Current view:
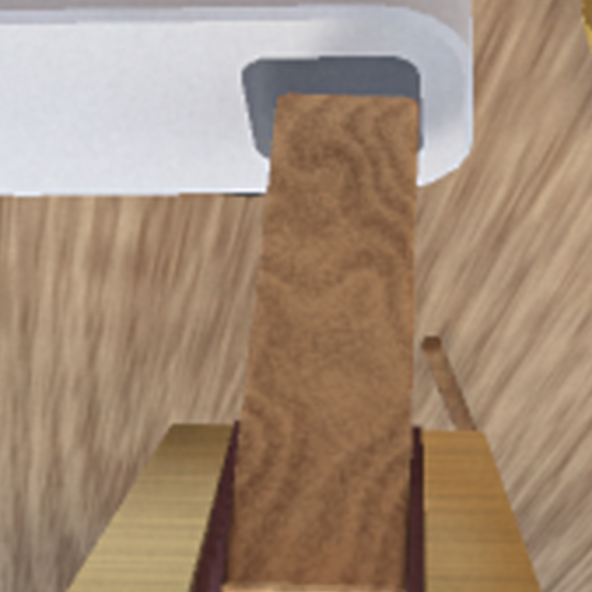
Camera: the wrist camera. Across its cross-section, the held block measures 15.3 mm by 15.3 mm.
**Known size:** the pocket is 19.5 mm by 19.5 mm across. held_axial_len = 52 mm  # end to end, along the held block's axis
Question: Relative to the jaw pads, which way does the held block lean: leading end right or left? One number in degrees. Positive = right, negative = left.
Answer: 0

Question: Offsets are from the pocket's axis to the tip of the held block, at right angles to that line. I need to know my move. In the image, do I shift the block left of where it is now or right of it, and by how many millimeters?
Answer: Left of it, 1.7 mm

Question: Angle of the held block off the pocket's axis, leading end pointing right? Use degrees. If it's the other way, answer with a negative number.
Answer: +1
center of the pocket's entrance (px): (334, 112)
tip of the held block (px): (348, 135)
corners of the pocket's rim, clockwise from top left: (236, 58), (419, 55), (424, 161), (257, 163)
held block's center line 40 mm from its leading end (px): (324, 489)
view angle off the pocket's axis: 53°
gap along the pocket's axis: 2.8 mm
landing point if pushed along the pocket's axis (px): (349, 115)
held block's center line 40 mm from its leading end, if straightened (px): (330, 490)
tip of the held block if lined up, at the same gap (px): (333, 132)
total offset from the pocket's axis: 1.7 mm
